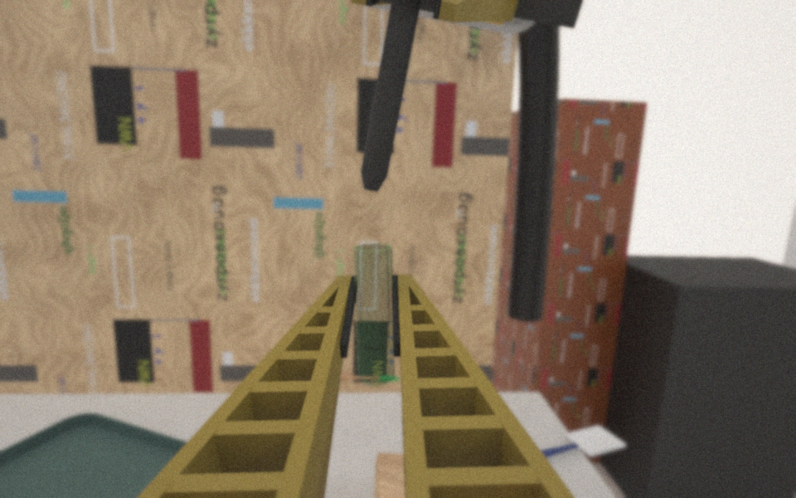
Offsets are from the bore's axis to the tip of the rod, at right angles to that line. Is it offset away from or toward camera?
Away

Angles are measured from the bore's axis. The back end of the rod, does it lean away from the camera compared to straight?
No

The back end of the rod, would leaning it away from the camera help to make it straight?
Yes

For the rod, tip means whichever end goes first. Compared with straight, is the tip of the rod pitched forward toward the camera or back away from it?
The tip is pitched back away from the camera.

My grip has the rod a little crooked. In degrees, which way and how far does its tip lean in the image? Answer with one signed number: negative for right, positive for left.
12°
